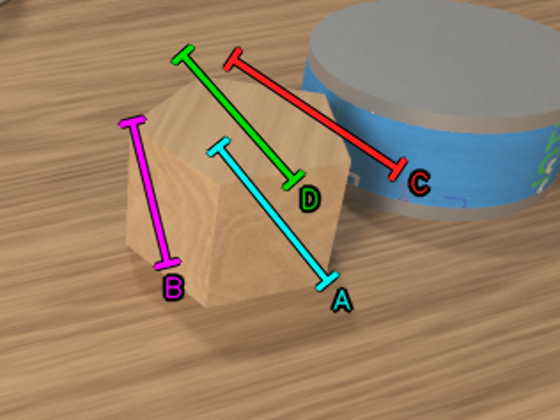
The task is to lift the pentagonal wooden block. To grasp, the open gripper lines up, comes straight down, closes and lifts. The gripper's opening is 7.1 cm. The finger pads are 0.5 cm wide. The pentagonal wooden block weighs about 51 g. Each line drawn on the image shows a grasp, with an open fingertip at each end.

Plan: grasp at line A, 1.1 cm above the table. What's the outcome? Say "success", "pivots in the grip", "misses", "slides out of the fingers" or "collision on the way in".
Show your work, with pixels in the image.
Open fingertips: [218, 146] and [327, 281]
Way in: clear.
The fingers overlap it by 2.8 cm from their tips.
Width at the pads: 4.8 cm
Once gripped, the pads press on it about 20° from head-on.
Weight: about 51 g
Center of mass: [236, 188], 1.1 cm horizontally from the middle of where it's gripped
The pads can hold that.
Answer: success
